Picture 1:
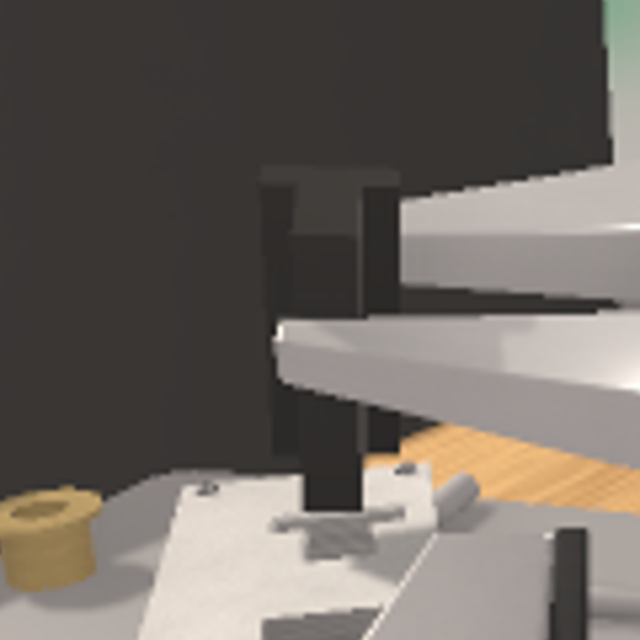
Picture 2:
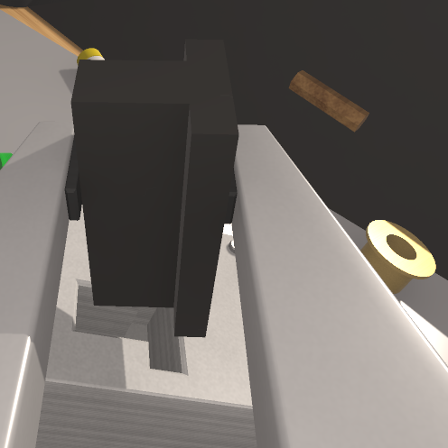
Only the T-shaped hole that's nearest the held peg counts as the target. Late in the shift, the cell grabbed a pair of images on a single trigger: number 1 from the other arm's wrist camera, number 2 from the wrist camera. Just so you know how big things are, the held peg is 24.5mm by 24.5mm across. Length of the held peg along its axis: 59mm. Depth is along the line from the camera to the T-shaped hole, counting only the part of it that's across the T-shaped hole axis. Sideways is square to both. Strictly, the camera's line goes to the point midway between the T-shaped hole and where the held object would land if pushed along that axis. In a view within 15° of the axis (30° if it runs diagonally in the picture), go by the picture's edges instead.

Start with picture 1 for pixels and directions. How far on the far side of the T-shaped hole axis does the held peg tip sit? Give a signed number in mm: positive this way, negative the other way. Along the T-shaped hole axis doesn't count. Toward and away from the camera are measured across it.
0.8
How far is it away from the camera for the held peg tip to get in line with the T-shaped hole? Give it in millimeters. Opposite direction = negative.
-0.8
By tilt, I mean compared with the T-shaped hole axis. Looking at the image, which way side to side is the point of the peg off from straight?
Left
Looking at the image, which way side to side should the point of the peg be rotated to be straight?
Right
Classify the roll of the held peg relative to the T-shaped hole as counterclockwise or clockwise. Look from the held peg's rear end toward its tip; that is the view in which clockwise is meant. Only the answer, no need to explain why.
clockwise
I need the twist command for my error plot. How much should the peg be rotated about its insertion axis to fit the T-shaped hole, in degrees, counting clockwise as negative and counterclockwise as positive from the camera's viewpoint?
2.9°
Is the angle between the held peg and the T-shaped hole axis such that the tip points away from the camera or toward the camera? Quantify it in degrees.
away, 19.1 deg
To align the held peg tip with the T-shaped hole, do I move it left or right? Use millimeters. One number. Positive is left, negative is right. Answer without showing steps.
0.5
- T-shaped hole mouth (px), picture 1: (339, 533)
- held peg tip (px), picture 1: (334, 473)
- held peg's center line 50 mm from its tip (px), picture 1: (329, 245)
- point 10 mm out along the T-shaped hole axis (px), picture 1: (333, 485)
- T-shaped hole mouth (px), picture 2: (129, 312)
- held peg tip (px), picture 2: (148, 284)
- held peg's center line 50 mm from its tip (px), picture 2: (151, 122)
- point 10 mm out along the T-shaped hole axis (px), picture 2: (142, 288)
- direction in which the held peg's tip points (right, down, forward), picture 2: [0.01, 0.75, 0.66]
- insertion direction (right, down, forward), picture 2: [-0.31, 0.78, 0.55]
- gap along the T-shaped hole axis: 12.2 mm
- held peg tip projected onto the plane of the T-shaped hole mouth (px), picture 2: (132, 315)
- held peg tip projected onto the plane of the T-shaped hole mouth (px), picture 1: (342, 531)
